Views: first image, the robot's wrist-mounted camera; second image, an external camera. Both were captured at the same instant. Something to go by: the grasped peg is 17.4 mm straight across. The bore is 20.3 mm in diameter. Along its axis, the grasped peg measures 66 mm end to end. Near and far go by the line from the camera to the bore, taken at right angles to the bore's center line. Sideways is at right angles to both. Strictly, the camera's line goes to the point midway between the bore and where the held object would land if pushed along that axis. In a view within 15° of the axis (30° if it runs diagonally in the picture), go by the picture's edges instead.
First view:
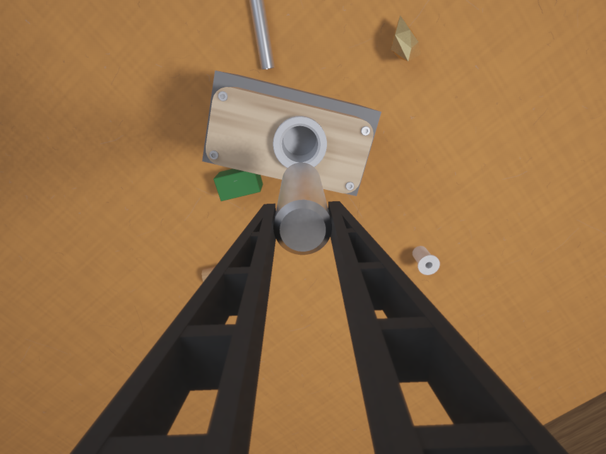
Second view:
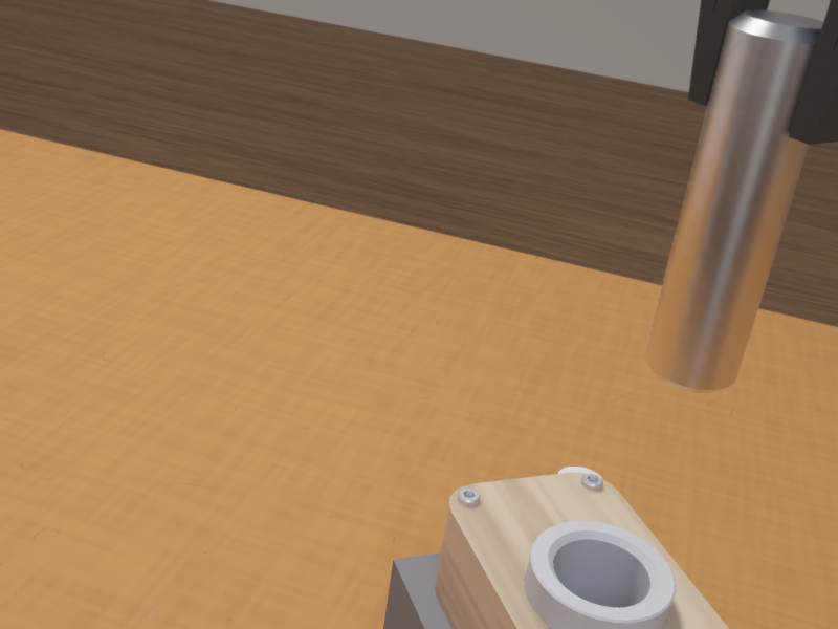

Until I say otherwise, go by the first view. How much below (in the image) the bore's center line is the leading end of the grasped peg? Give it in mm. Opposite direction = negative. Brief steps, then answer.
Leading end at (301, 180), bore at (300, 144)
Gap along the axis ≈ 44.3 mm
Pushed straight in, it lands at (300, 162)
Its miss has a component of 17.4 px down in the image
Scale that way ≈ 1.79 px/mm
Offset = 17.4 / 1.79 = 9.7 mm
=> 9.7
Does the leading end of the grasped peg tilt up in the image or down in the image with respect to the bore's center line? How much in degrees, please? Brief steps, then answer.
Leading end at (301, 180)
50 mm back along its center line: (302, 213)
If it were straight, that would be at (302, 216)
The difference has a component of 2.7 px up in the image
At about 2.85 px/mm, that's 2.7 / 2.85 = 0.9 mm
Its back end leans asin(0.9 / 50) = 1° that way, so its leading end points down in the image
=> Down, 1 degree
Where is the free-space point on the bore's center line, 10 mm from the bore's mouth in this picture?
(300, 147)
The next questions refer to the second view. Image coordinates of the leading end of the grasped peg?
(688, 374)
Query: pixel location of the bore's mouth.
(603, 567)
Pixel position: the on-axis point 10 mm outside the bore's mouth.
(613, 529)
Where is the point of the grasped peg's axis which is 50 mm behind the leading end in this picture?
(759, 119)
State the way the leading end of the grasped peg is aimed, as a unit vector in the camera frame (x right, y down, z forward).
[-0.11, 0.88, 0.46]
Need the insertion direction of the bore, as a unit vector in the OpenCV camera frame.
[-0.12, 0.88, 0.45]
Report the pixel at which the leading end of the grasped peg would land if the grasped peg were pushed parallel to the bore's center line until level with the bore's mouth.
(636, 553)
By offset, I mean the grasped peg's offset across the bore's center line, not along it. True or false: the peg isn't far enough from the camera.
False
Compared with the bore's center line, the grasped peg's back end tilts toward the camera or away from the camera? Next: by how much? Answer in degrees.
Toward, 1 degree
